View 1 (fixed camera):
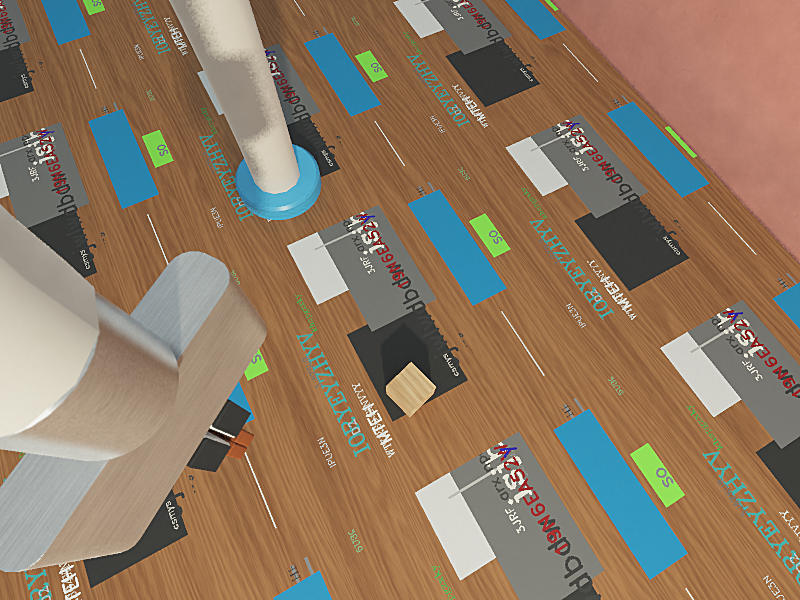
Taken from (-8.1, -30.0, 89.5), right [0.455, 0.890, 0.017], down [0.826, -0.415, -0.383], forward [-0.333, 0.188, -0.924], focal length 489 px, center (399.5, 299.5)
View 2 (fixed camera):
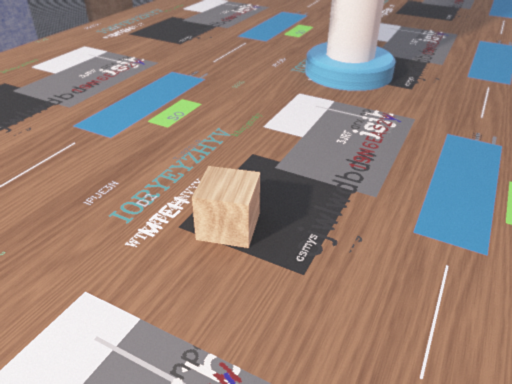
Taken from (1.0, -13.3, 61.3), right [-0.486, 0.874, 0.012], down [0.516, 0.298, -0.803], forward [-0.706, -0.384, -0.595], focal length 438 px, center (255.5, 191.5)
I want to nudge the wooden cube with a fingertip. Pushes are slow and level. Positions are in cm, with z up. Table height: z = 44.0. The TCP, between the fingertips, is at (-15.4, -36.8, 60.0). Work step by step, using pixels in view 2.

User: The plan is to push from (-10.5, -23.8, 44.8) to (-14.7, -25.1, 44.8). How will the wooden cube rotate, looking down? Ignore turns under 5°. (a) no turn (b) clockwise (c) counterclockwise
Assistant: Center of mass: (228, 206)
Path: (181, 275) to (206, 220)
Looking along the push, its line passes 1.2 cm left of the center of mass.
Pushing on the left turns it clockwise.
Answer: b
